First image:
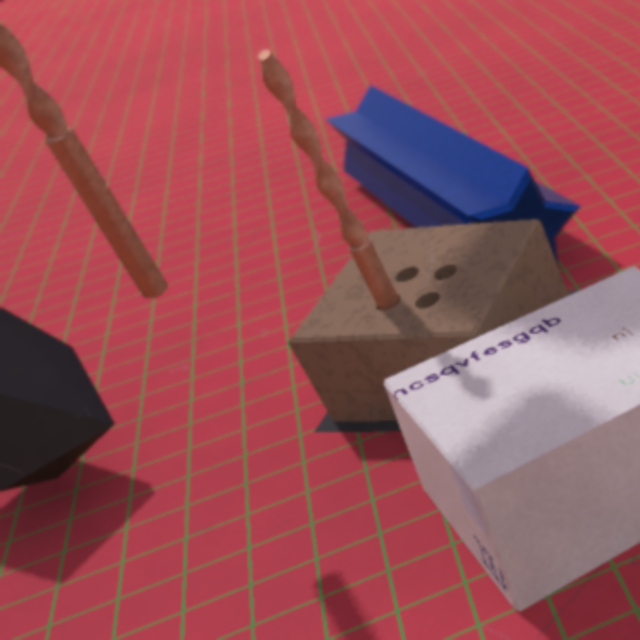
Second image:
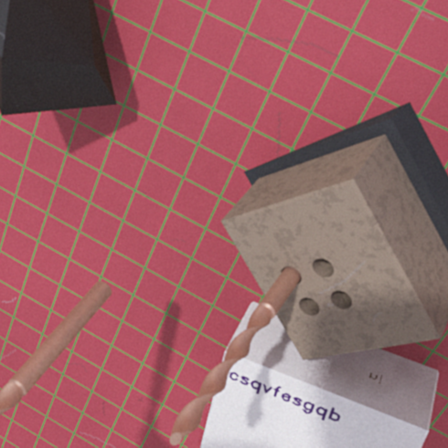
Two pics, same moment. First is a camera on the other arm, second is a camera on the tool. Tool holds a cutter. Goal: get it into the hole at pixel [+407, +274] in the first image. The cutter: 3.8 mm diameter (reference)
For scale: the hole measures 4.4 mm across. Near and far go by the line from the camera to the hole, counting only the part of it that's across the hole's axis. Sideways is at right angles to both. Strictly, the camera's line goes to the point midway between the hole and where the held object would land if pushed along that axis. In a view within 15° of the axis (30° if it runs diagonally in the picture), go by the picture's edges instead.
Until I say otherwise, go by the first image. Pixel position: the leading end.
(156, 291)
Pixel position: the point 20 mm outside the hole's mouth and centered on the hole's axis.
(361, 180)
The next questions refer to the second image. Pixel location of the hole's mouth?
(323, 268)
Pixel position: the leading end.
(104, 287)
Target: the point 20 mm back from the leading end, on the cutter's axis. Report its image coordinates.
(45, 355)
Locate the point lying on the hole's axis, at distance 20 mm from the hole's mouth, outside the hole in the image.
(282, 328)
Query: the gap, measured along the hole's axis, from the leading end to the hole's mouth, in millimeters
23
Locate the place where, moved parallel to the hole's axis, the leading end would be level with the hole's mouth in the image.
(162, 228)
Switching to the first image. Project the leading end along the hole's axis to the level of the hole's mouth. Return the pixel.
(226, 401)
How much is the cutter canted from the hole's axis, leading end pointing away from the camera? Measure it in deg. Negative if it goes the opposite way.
4
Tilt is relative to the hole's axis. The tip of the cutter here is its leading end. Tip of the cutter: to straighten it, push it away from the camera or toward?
Toward
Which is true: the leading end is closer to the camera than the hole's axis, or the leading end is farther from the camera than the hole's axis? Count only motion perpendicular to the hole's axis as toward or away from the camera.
Closer
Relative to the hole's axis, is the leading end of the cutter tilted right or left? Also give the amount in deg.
1 degree left
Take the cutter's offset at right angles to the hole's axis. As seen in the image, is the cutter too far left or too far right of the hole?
Too far left
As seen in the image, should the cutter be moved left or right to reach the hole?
Right
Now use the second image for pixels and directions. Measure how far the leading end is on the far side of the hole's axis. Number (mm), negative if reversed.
20
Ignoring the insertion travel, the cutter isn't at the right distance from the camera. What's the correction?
Bring it closer to the camera.
